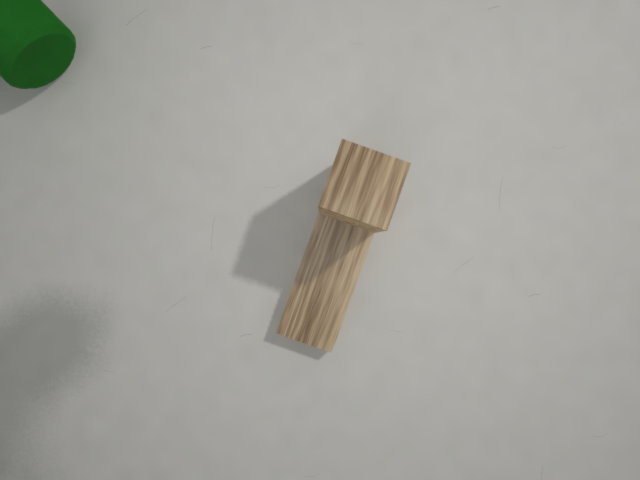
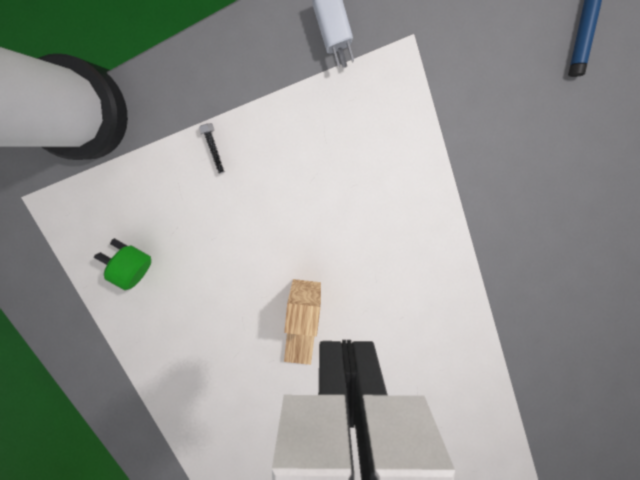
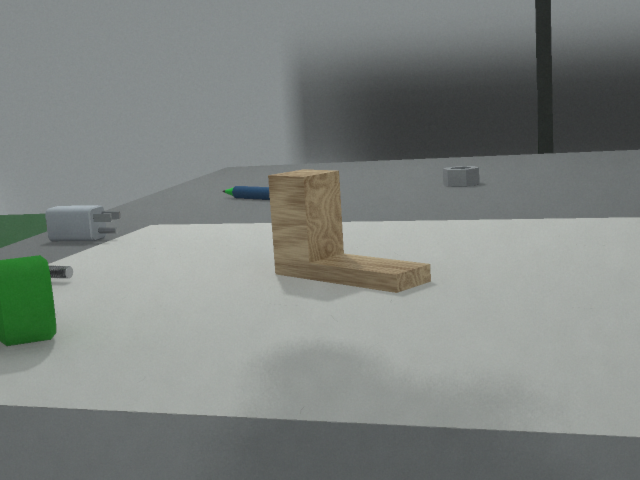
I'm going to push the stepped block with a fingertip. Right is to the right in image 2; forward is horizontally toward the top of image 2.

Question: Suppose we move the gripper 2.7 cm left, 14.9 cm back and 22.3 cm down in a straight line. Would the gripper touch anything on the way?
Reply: Yes.
